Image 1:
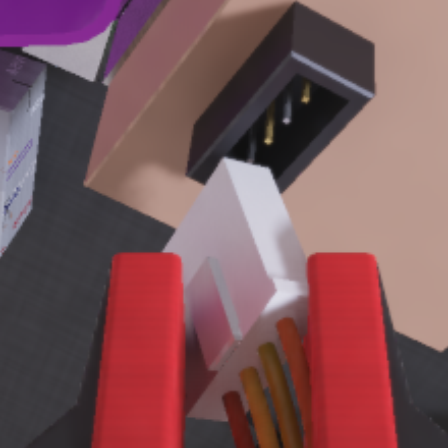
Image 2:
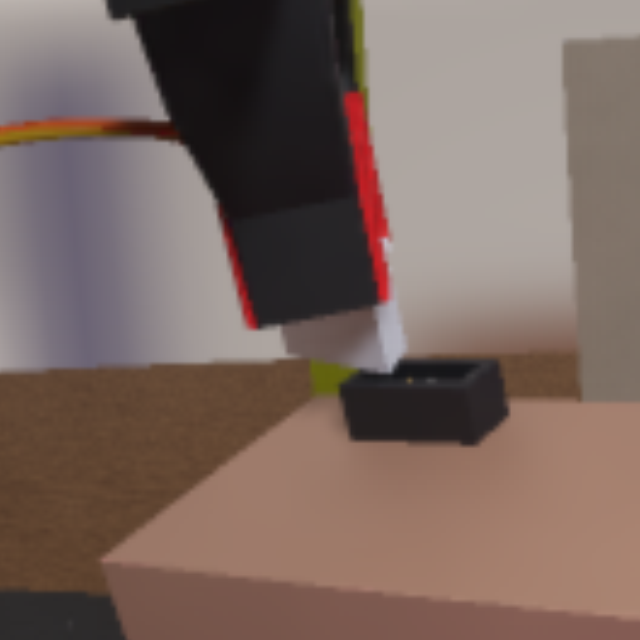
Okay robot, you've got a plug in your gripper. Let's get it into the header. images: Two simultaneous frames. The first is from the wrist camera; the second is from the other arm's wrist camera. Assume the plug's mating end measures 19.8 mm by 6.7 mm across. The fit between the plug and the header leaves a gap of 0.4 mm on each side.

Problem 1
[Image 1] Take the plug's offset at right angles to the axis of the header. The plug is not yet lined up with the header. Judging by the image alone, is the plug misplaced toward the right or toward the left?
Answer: Toward the left
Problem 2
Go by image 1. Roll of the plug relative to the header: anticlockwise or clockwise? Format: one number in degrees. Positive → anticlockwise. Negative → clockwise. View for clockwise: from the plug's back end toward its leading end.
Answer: +2
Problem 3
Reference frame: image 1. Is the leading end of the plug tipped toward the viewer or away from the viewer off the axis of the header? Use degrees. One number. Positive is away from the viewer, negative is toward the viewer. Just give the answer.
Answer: +3
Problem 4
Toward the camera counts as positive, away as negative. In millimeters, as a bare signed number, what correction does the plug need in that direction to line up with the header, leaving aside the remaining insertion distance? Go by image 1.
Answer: 12.3
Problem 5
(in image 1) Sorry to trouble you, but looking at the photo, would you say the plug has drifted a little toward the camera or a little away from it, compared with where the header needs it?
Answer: away
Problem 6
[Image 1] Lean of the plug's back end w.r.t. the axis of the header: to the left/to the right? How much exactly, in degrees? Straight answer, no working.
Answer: Right, 19°
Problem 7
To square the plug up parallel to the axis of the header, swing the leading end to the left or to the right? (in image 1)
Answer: Right
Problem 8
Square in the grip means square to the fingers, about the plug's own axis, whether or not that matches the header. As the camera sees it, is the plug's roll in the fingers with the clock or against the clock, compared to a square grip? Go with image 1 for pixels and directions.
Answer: with the clock
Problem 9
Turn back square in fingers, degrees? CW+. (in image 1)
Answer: -30°
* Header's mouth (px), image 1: (276, 139)
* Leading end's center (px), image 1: (208, 218)
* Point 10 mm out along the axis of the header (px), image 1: (271, 198)
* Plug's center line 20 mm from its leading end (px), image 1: (250, 339)
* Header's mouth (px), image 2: (417, 371)
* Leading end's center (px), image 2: (346, 353)
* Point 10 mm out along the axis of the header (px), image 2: (405, 314)
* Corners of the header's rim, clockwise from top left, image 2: (354, 379), (377, 362), (481, 363), (459, 381)
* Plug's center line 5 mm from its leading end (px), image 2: (341, 330)
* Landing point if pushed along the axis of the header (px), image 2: (350, 368)
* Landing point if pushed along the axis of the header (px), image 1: (210, 202)
